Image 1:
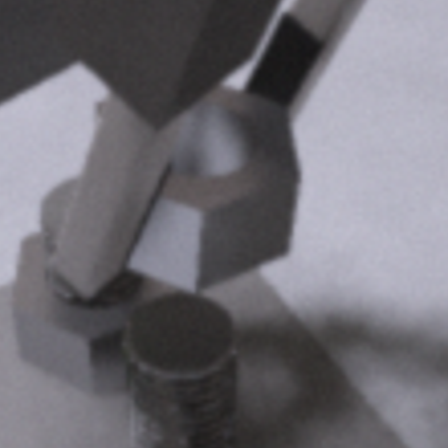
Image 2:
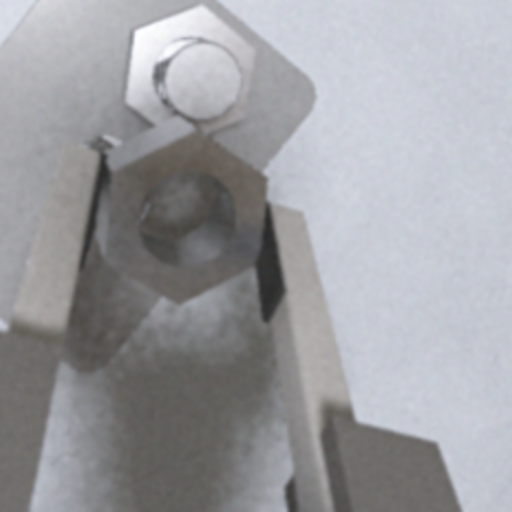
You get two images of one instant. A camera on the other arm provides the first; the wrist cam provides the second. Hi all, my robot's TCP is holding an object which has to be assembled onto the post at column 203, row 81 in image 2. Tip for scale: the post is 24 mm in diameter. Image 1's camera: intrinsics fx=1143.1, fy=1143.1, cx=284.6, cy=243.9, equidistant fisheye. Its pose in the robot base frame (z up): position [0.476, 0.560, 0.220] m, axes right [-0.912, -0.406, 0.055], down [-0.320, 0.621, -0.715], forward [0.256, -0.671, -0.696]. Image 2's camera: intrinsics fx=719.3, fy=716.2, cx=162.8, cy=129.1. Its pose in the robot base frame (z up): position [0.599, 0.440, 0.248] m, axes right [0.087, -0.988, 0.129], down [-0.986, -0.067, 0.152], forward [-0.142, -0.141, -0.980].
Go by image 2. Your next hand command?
Tilt the object's back end 4° left and 2° toward the top of the picture, pivoting on its leading end. Shift the object 12 mm right and 29 mm toward the top of the picture. Then push it straight on.
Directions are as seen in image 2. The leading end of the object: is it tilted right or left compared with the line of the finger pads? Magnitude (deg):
6° left
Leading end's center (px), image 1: [189, 218]
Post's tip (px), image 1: [89, 206]
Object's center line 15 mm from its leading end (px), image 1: [193, 159]
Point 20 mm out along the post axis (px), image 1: [84, 137]
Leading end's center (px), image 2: [170, 196]
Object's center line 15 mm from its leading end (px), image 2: [182, 212]
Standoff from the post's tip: 17 mm
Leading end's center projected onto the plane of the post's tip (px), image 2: [162, 182]
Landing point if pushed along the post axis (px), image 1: [189, 275]
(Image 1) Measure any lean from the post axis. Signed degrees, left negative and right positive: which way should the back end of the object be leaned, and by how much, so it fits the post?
-3°
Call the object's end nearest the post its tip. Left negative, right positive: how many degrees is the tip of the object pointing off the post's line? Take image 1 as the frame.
-3°
